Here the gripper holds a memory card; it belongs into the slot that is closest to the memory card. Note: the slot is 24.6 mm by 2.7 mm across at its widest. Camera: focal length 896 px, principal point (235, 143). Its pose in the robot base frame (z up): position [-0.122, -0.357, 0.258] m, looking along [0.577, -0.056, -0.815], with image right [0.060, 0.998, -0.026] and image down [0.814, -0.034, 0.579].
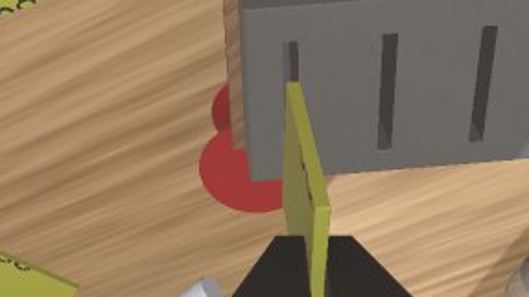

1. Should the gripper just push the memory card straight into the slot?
No. Turn the memory card 2.8° counterclockwise, as seen from its back end. Shift the memory card 1.7 mm right and 1.0 mm to the far side. Then slide it straight in.
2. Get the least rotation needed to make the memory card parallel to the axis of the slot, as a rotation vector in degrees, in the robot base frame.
[0, 0, 0]
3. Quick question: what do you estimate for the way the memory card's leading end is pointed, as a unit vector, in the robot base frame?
[0.00, -0.10, -1.00]
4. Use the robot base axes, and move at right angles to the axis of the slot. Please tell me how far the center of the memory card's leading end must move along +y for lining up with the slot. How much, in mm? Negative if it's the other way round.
1.9
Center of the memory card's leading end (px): (290, 142)
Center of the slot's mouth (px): (291, 101)
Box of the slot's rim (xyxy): [282, 41, 299, 157]
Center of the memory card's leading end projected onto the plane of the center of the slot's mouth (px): (280, 99)
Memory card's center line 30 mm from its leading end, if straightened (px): (316, 265)
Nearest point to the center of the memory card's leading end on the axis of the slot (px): (301, 145)
